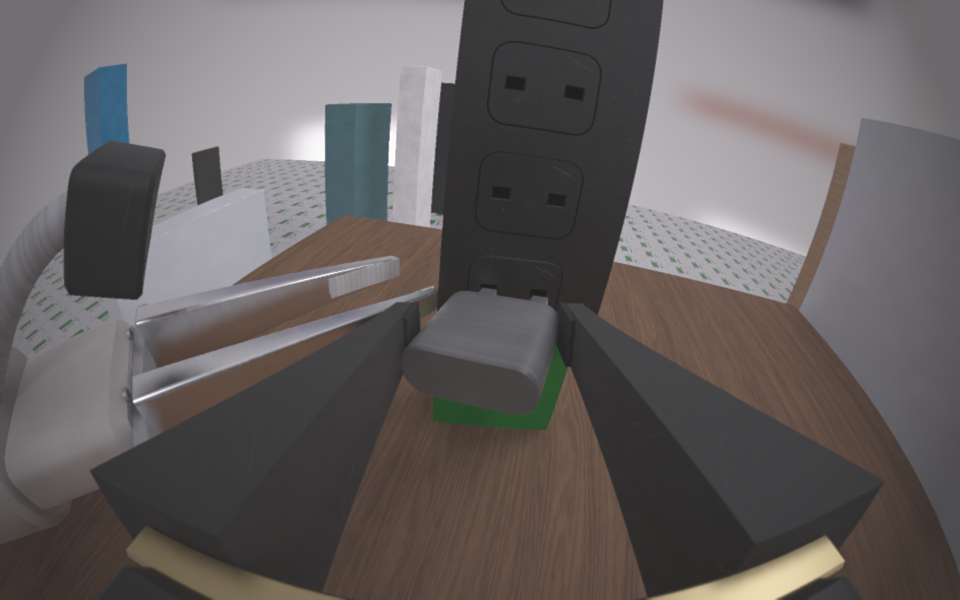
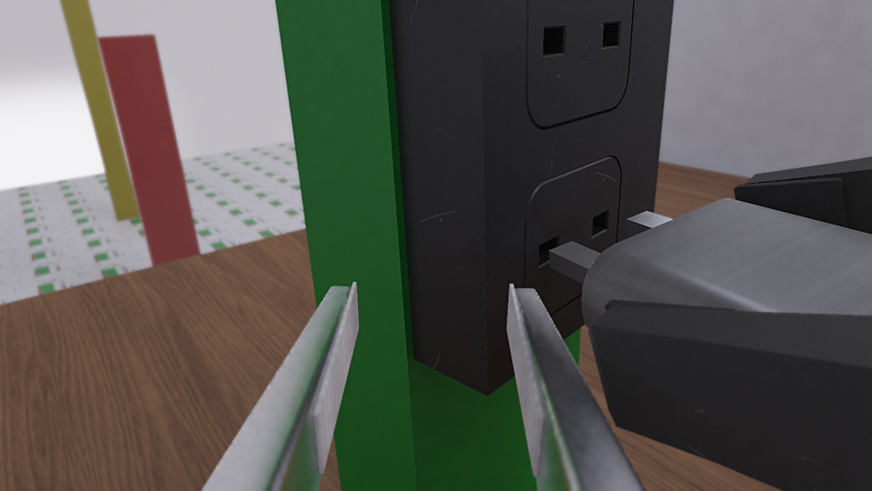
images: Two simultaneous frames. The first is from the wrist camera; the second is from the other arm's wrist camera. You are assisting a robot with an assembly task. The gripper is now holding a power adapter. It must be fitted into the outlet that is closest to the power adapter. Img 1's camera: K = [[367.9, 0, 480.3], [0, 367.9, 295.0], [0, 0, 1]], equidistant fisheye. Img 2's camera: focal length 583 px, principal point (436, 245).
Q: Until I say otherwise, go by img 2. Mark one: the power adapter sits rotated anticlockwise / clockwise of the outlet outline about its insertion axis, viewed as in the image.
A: anticlockwise
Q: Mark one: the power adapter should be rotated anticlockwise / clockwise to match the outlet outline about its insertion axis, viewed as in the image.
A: clockwise
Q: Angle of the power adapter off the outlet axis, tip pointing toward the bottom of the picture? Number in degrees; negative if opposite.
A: -7
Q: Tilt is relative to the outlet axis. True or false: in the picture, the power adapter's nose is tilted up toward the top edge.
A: True
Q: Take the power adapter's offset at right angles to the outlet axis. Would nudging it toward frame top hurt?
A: Yes
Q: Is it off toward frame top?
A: Yes
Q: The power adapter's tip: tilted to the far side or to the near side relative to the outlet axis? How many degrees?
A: far side, 17 deg
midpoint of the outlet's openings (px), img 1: (513, 292)
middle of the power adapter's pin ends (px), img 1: (514, 296)
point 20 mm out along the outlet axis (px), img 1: (516, 317)
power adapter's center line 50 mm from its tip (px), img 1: (474, 366)
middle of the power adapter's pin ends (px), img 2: (598, 237)
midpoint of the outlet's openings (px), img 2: (576, 237)
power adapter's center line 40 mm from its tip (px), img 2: (771, 306)
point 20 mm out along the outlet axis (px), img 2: (662, 257)
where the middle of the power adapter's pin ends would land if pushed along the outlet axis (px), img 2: (576, 232)
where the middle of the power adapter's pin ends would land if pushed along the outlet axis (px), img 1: (513, 290)
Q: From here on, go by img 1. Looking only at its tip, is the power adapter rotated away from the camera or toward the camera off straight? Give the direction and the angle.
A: Away from the camera, 5°
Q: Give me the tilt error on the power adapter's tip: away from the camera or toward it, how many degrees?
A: Away from the camera, 5°
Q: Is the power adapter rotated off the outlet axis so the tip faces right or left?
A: right
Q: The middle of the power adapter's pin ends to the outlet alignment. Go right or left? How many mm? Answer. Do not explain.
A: 0 mm
